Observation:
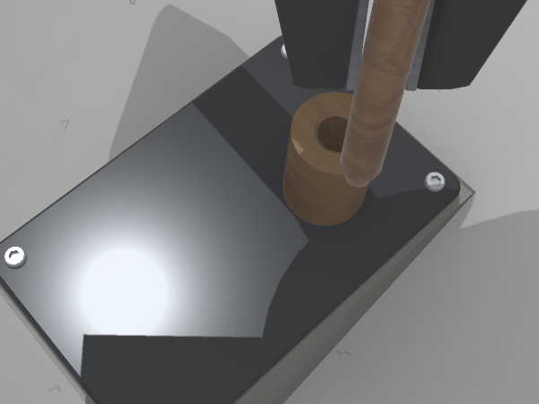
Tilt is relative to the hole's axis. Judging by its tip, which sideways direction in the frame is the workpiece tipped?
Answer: Right
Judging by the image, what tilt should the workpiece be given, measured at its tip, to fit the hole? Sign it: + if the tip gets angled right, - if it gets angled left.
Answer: -2°
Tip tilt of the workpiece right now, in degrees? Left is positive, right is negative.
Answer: -2°
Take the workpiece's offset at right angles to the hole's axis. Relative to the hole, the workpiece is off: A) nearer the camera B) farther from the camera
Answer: A
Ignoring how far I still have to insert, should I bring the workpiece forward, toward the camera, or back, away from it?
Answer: I should bring it back.
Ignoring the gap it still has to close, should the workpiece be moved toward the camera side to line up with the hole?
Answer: No
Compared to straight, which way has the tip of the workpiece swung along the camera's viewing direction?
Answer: Toward the camera
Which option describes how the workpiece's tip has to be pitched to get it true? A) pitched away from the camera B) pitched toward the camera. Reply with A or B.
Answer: A
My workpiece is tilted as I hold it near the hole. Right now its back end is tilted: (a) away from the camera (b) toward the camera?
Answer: a
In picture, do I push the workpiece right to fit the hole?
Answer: No
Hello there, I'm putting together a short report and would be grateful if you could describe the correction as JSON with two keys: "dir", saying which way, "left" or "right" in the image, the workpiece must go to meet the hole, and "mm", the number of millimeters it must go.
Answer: {"dir": "left", "mm": 5.4}
